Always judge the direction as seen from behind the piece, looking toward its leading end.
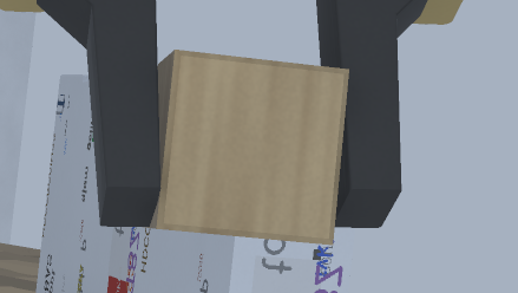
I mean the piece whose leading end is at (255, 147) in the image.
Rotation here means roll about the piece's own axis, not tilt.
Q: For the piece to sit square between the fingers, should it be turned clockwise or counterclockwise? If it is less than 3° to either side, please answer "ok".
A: clockwise
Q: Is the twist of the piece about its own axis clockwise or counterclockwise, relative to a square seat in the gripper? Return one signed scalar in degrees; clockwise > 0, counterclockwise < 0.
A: -5.0
